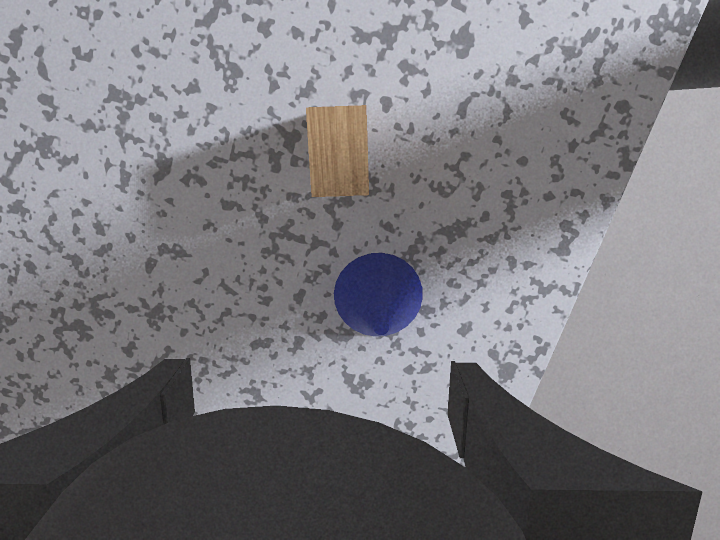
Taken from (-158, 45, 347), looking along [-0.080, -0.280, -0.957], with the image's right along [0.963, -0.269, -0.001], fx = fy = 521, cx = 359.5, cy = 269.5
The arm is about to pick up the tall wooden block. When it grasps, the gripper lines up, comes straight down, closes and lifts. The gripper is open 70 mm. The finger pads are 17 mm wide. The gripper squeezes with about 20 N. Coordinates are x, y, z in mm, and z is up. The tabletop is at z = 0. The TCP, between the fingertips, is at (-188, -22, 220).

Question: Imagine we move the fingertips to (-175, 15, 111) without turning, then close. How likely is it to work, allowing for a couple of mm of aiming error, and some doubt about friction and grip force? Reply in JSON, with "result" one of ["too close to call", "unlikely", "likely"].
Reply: {"result": "likely"}
